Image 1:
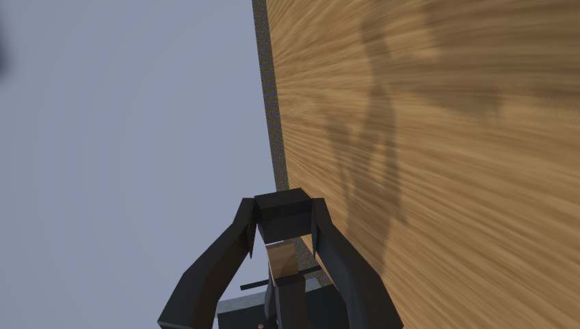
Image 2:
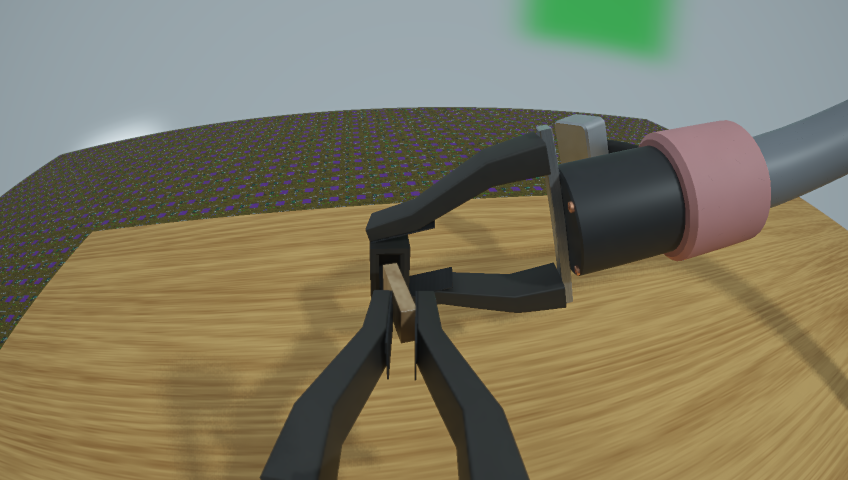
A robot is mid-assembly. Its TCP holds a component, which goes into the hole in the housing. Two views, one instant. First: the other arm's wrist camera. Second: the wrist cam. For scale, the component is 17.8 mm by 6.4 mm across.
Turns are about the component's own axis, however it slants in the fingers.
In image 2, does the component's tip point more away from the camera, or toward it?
Away

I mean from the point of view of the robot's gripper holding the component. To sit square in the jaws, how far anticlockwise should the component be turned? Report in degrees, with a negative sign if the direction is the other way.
1
